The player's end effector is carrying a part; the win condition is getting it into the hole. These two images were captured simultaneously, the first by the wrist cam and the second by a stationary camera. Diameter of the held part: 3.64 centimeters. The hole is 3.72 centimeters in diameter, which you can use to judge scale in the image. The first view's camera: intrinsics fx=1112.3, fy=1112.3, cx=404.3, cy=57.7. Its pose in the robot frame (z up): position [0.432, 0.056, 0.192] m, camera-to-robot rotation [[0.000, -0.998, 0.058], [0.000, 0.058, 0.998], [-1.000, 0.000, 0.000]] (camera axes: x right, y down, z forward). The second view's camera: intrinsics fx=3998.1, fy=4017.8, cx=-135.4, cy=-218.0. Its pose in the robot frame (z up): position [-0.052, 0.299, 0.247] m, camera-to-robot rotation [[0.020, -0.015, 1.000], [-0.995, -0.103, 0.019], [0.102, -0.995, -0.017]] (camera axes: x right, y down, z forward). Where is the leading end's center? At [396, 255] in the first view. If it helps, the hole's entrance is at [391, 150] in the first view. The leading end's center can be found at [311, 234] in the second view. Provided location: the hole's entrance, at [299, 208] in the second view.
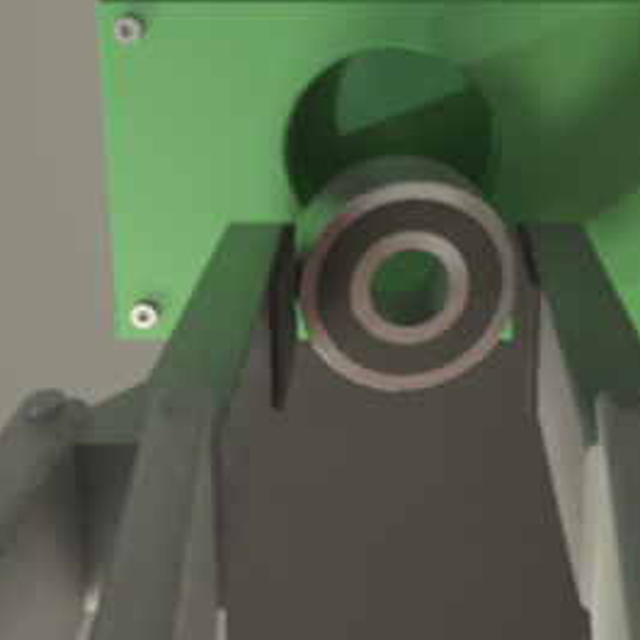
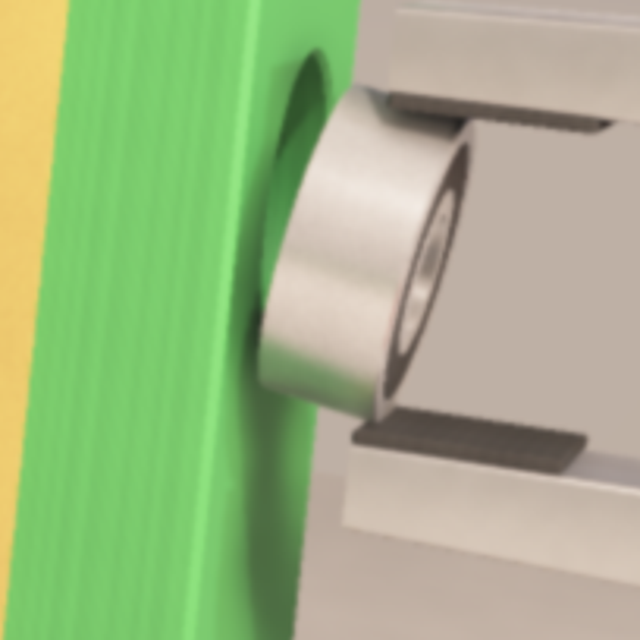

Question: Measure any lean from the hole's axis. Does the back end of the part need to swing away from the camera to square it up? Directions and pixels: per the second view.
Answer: No

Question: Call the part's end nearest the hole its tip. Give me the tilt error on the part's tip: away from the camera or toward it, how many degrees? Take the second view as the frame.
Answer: Toward the camera, 1.7°

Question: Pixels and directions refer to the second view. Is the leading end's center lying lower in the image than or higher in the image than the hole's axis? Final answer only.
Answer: lower

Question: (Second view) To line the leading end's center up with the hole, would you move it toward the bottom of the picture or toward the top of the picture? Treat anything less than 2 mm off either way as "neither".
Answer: up

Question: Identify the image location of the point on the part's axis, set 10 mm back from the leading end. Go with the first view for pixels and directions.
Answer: [406, 278]

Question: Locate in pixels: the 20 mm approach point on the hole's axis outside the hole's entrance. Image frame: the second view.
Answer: [464, 231]

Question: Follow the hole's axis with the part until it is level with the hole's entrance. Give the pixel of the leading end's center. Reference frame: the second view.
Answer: [268, 228]

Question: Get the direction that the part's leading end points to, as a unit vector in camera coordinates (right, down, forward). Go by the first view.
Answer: [-0.17, -0.22, 0.96]

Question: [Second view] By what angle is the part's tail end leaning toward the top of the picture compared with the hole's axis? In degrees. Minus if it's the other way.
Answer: -9.9

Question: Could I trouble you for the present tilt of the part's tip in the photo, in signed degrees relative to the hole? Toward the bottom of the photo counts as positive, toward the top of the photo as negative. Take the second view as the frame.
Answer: -9.9°

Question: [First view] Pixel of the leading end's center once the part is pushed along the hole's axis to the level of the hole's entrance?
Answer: [396, 243]

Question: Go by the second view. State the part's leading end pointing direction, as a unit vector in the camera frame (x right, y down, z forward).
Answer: [-0.92, -0.27, 0.29]

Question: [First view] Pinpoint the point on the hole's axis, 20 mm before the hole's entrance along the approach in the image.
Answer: [390, 189]

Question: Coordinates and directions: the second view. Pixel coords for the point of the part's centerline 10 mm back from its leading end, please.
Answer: [394, 261]

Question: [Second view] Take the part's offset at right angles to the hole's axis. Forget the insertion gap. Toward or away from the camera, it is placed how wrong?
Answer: Too much toward the camera

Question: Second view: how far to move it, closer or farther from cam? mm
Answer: farther, 17.3 mm

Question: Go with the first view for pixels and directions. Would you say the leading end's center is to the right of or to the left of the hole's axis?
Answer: right

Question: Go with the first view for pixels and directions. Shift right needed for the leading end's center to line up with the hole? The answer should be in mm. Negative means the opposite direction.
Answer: -1.3
